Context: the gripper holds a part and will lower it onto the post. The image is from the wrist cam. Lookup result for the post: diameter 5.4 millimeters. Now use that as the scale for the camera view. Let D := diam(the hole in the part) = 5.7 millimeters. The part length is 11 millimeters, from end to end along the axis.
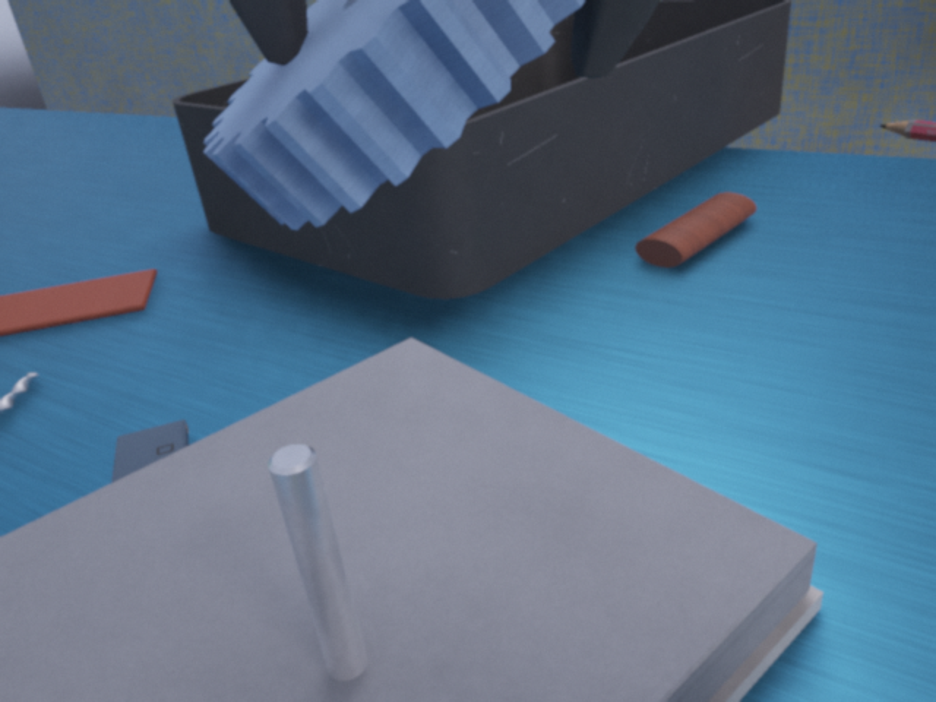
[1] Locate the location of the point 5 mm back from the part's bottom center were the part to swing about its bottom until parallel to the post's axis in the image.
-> (420, 25)
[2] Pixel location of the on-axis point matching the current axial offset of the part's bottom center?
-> (205, 140)
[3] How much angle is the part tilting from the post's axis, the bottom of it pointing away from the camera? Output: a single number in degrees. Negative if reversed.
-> 3
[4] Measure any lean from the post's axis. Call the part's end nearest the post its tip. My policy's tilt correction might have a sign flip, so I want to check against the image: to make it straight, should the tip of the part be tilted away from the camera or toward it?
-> The tip should be tilted toward the camera.
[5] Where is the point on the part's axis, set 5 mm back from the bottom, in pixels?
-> (397, 37)
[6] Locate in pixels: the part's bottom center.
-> (426, 73)
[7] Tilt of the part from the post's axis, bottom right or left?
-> Right
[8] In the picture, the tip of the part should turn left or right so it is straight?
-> left
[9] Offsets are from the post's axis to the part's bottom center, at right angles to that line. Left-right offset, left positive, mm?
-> -23 mm
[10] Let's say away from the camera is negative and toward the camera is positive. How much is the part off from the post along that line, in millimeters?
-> -18 mm
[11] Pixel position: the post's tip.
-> (291, 456)
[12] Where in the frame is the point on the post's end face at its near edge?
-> (291, 467)
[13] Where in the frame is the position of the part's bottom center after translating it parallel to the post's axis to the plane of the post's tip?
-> (460, 345)
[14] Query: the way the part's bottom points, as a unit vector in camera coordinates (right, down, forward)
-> [0.61, 0.60, 0.51]
